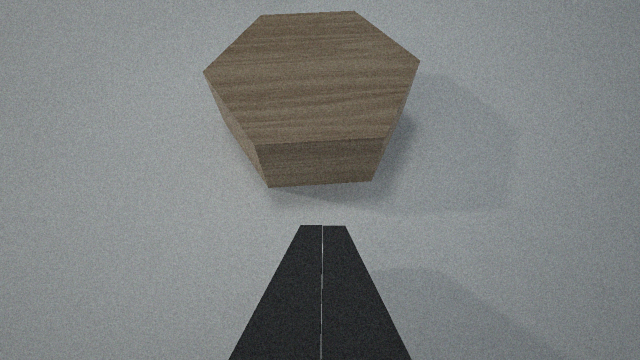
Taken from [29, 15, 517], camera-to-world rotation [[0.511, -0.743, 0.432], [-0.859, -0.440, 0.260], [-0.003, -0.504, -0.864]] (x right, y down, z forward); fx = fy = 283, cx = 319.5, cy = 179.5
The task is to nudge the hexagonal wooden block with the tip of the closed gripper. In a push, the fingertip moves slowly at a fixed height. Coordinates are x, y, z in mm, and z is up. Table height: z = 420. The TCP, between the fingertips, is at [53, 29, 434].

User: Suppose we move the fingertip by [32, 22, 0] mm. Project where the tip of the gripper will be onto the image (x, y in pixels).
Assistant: [315, 137]

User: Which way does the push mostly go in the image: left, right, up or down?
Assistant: up

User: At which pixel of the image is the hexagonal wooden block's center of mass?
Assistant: [313, 94]

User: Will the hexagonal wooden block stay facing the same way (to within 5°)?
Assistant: Yes.

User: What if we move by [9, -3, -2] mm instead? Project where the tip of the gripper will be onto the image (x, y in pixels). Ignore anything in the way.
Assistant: [344, 220]
